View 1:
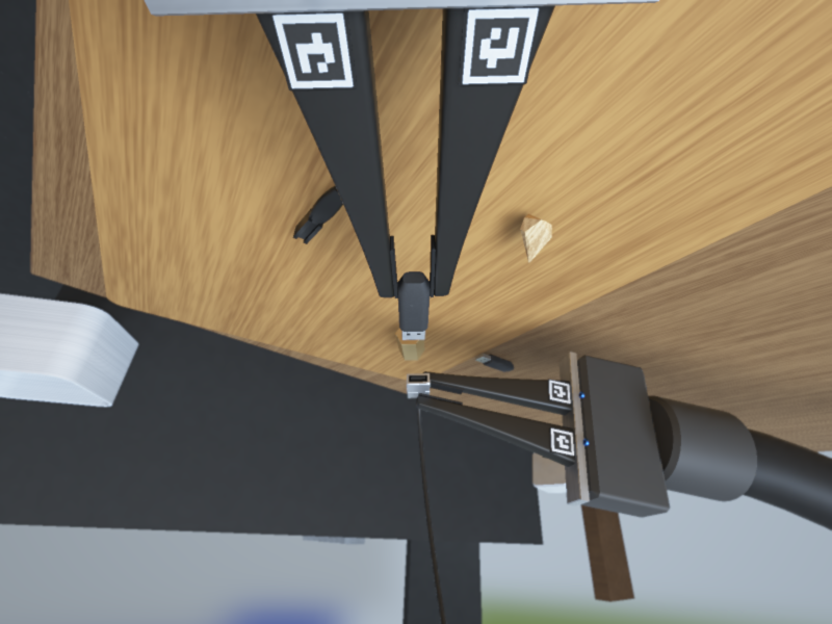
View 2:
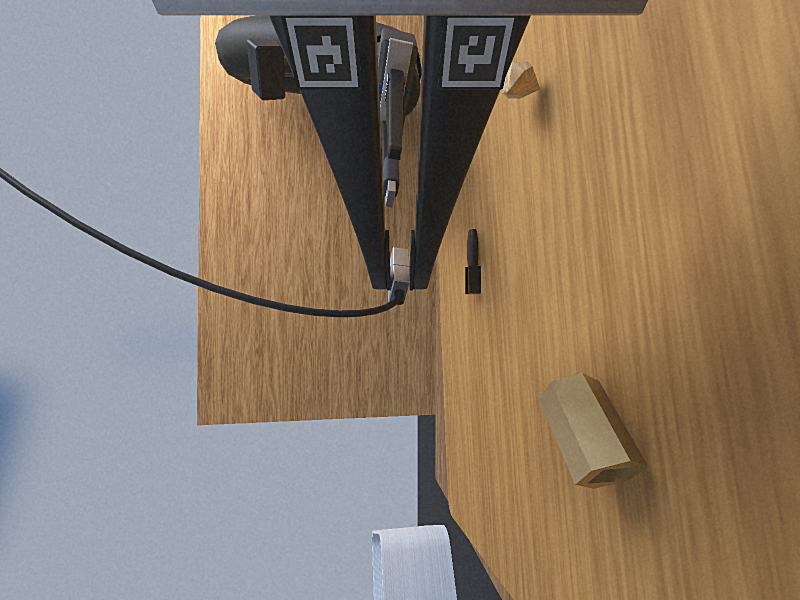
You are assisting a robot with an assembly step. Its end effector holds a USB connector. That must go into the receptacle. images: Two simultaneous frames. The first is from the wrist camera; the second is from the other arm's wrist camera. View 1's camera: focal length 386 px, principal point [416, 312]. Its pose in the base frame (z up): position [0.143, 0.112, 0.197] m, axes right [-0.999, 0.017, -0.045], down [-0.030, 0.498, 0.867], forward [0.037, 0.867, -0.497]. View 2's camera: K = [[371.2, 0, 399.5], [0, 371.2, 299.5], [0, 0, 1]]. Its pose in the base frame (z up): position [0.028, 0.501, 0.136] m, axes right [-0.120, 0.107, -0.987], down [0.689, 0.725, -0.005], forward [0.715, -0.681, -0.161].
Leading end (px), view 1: [413, 336]
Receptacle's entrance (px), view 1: [418, 378]
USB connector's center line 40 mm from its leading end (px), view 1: [413, 289]
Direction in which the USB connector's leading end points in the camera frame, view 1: [-0.01, 0.58, 0.82]
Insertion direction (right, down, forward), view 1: [0.01, 0.56, 0.83]
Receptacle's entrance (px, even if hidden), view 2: [397, 259]
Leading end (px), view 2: [390, 199]
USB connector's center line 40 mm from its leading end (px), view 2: [390, 167]
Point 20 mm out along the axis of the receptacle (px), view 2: [396, 236]
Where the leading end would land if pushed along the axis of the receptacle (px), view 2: [391, 261]
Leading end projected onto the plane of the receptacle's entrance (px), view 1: [415, 382]
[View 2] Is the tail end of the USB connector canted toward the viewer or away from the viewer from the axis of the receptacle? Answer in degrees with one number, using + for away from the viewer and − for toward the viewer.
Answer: -1
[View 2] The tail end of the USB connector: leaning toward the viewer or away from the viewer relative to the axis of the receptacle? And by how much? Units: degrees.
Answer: Toward, 1°
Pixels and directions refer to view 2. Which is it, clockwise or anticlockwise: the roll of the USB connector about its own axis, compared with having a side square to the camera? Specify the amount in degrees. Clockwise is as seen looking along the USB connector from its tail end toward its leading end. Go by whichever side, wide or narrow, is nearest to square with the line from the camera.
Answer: Anticlockwise, 9°
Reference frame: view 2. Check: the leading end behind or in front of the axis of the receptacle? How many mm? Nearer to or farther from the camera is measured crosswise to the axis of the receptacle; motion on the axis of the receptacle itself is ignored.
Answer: Behind, 1.4 mm
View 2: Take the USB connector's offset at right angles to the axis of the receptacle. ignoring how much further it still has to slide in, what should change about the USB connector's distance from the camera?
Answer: make it closer
